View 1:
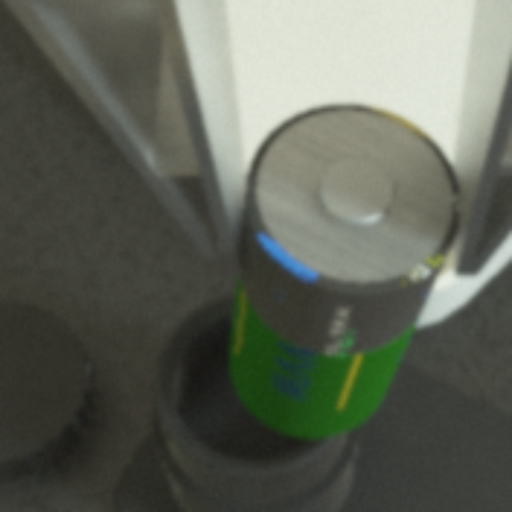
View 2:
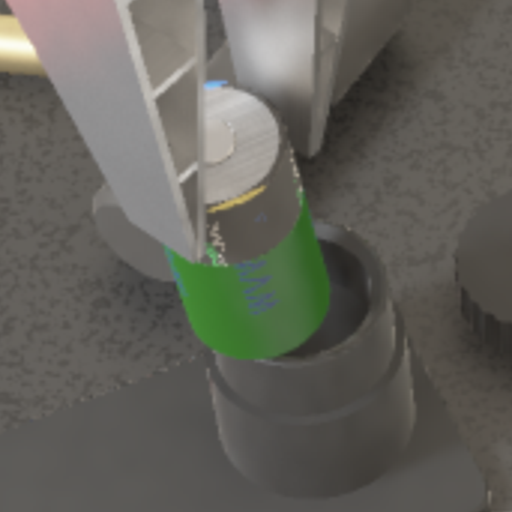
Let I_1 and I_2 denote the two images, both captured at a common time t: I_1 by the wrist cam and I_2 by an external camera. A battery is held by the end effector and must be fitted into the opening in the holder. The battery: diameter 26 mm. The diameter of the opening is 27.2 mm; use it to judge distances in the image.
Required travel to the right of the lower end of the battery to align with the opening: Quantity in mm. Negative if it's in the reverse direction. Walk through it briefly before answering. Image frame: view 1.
Tip at [310, 362], opening at [253, 379]
Gap along the axis ≈ 7.5 mm
Pushed straight in, it lands at [309, 381]
Its miss has a component of 56.1 px to the right
Scale that way ≈ 5.97 px/mm
Offset = 56.1 / 5.97 = 9.4 mm
=> -9.4
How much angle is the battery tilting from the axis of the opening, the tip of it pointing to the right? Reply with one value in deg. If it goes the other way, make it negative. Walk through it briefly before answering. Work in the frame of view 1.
Tip at [310, 362]
50 mm back along its center line: [355, 193]
If it were straight, that would be at [314, 190]
The difference has a component of 41.3 px to the right
At about 8.47 px/mm, that's 41.3 / 8.47 = 4.9 mm
Its upper end leans asin(4.9 / 50) = 6° that way, so its tip points to the left
=> -6
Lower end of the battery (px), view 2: [258, 298]
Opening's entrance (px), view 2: [297, 289]
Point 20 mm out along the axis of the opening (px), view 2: [287, 224]
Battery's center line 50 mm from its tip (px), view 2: [209, 144]
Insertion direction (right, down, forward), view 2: [-0.03, 0.55, 0.84]
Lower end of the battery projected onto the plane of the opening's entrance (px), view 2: [262, 322]
